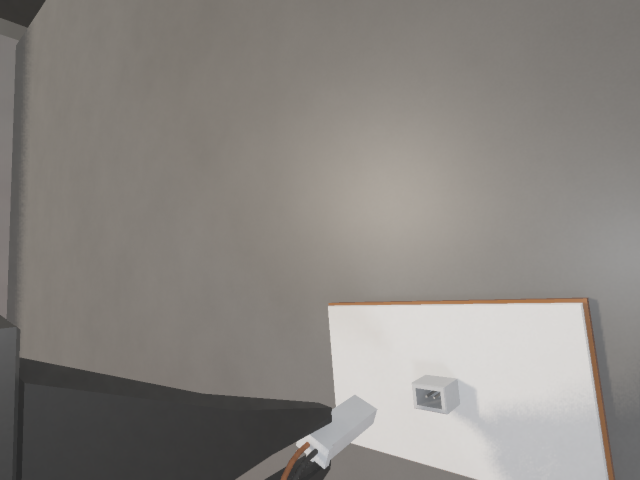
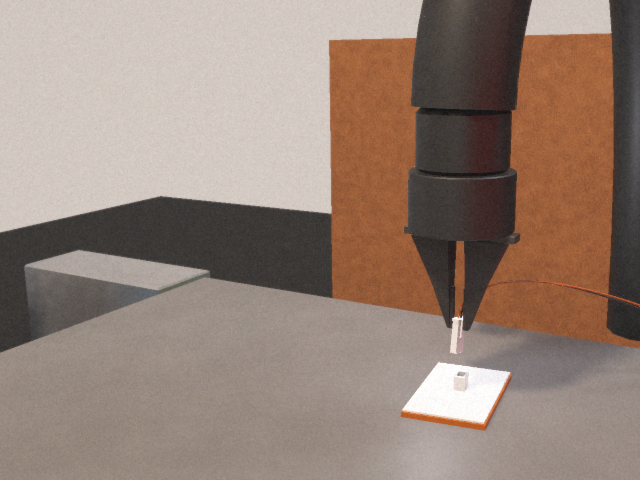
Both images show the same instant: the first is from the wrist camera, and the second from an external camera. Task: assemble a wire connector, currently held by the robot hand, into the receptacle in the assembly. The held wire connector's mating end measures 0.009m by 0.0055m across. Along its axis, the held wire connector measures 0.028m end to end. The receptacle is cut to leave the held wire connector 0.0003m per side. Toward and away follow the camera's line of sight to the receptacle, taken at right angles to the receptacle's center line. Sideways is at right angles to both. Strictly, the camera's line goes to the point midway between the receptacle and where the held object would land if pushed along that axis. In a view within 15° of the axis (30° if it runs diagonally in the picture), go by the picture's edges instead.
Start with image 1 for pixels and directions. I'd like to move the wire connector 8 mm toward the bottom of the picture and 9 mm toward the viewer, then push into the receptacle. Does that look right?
Not yet. Tilt the wire connector's back end 4° toward the top of the picture, pivoting on its tip. Roll it 24° anticlockwise, as seen from its back end. Then make that move, and slide it straight in.
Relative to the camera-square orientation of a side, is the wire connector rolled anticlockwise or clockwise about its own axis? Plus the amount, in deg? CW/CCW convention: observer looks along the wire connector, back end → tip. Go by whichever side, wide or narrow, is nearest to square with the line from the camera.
Anticlockwise, 30°
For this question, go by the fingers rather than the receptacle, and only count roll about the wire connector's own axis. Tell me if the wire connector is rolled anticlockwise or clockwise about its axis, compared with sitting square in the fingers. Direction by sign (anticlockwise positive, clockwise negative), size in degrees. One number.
-17
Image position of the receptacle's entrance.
(428, 398)
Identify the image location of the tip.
(364, 408)
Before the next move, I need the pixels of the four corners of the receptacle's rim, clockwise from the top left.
(415, 387), (440, 391), (442, 409), (417, 404)
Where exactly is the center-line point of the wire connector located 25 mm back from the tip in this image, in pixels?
(318, 442)
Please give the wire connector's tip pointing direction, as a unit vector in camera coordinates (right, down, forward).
[0.61, -0.03, 0.79]
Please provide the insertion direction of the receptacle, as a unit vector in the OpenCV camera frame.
[0.66, 0.02, 0.75]
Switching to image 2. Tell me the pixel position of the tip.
(456, 352)
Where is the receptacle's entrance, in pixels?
(461, 373)
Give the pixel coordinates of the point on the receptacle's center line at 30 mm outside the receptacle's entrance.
(462, 338)
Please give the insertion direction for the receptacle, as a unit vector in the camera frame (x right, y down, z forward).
[0.02, 0.97, 0.22]
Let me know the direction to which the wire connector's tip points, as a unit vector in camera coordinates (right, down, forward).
[-0.06, 0.98, 0.19]
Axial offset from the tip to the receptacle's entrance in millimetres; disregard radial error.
23 mm
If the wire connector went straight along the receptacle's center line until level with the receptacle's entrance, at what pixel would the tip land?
(455, 379)
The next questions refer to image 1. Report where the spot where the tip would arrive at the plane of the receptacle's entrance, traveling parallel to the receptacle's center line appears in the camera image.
(398, 389)
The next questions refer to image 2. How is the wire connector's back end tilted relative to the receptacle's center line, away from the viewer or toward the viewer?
Away
